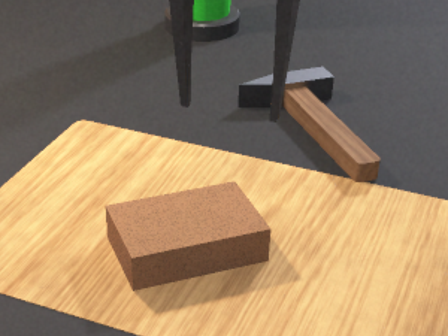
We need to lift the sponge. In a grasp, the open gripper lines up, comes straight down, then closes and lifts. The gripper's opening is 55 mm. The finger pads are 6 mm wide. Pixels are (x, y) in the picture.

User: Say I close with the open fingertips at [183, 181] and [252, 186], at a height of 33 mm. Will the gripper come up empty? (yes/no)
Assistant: yes
